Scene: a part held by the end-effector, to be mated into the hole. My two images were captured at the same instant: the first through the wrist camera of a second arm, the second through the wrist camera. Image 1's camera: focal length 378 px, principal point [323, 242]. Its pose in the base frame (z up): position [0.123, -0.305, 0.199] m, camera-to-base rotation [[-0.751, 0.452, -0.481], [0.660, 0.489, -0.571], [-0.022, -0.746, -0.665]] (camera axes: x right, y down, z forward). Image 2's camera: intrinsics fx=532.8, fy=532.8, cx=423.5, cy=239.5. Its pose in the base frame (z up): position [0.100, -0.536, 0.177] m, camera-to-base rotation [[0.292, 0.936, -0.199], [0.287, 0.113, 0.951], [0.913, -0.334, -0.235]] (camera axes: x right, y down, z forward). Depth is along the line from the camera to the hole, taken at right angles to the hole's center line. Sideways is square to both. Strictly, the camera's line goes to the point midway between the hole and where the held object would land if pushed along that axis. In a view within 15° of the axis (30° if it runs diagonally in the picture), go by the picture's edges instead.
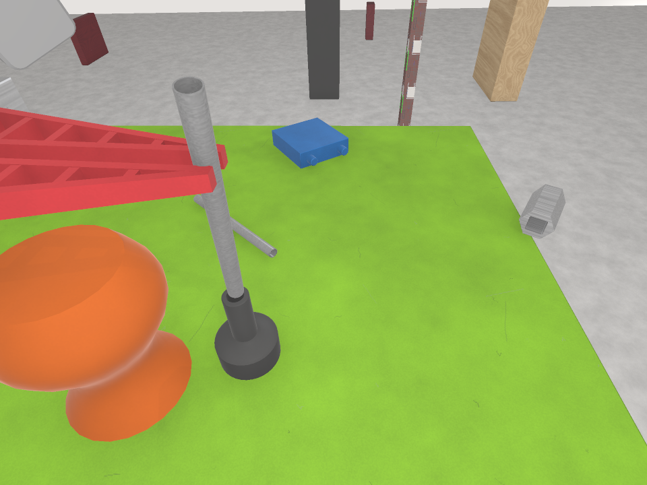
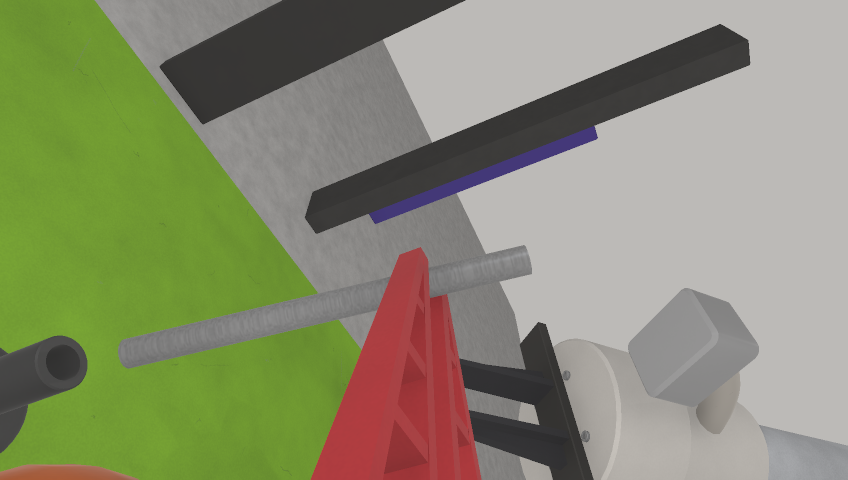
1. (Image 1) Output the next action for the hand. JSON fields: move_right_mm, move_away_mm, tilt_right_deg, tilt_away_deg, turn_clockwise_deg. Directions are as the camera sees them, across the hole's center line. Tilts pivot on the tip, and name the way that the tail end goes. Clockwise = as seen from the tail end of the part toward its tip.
{"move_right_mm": -0.9, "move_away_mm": 8.1, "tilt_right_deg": -1, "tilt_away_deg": 14, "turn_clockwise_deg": 0}
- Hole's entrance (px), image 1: [235, 295]
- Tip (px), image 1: [235, 290]
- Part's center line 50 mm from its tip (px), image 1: [220, 226]
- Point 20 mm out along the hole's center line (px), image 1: [227, 267]
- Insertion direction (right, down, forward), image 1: [0.02, 0.75, 0.67]
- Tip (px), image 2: [127, 353]
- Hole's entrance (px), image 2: [63, 362]
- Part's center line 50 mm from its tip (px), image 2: [314, 309]
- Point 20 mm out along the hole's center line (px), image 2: [125, 339]
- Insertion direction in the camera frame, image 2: [-0.91, 0.33, 0.24]
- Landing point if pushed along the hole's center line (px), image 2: [92, 366]
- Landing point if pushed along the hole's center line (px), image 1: [240, 306]
